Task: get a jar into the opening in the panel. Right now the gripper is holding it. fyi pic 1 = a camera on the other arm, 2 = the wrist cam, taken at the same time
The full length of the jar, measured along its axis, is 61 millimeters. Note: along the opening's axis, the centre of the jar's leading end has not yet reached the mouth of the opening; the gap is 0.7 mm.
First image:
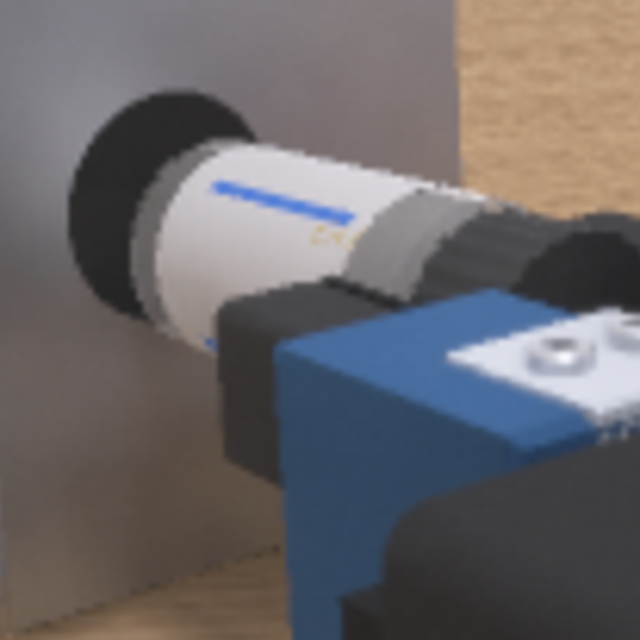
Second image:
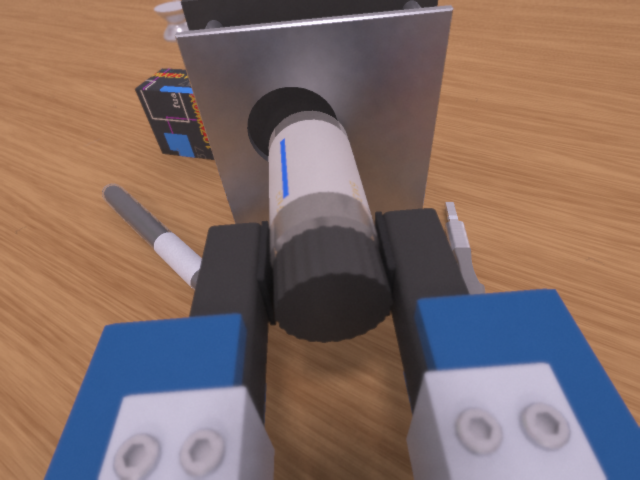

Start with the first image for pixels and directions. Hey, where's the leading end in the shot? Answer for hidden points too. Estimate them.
[208, 241]

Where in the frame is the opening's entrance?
[171, 207]

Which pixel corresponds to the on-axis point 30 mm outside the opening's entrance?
[318, 258]

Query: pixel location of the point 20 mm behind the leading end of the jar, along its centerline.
[312, 271]

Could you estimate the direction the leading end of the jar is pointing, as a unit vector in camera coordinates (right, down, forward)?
[-0.60, -0.18, 0.78]

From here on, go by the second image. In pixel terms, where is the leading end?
[308, 145]

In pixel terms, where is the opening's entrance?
[293, 131]

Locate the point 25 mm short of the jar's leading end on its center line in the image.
[316, 196]

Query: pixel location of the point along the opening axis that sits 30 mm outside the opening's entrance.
[292, 195]

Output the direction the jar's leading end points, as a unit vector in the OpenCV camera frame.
[-0.10, -0.70, 0.71]

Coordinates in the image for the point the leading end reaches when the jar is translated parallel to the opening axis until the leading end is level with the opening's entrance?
[308, 143]

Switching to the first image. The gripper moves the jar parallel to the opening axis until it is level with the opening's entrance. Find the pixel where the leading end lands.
[205, 240]

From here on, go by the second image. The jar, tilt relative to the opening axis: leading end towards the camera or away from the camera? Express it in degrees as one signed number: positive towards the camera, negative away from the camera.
-1.0

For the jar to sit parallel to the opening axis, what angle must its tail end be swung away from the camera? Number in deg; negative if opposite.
1.0

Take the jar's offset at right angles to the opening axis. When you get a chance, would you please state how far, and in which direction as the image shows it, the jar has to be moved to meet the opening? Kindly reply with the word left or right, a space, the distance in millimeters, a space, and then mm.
left 4.5 mm

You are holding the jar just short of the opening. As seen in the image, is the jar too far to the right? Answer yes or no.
Yes

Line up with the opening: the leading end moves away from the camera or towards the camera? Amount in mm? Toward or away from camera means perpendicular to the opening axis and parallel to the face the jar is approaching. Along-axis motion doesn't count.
4.2 mm towards

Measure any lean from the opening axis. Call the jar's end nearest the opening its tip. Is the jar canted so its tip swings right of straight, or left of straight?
Left

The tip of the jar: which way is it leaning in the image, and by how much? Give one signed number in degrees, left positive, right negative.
3.4°

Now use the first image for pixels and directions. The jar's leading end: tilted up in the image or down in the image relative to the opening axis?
down

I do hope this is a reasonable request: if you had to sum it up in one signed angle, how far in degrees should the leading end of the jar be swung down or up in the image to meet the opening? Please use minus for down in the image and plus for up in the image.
+2.2°

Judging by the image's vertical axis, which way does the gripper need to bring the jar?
Up

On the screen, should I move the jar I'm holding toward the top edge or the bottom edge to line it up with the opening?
top
